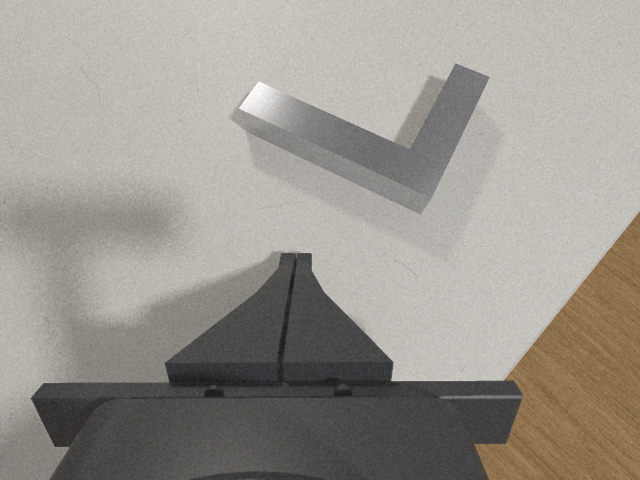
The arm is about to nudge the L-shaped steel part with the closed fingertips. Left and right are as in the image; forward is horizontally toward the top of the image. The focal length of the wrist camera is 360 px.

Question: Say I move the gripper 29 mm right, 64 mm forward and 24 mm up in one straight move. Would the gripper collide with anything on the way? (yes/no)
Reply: no

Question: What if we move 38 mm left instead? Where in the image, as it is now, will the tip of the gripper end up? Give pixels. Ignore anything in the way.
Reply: (222, 259)

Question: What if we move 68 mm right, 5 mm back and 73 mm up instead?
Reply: (501, 210)

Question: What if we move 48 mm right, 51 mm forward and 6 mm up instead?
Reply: (388, 165)

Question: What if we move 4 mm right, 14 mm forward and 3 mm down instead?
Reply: (304, 236)
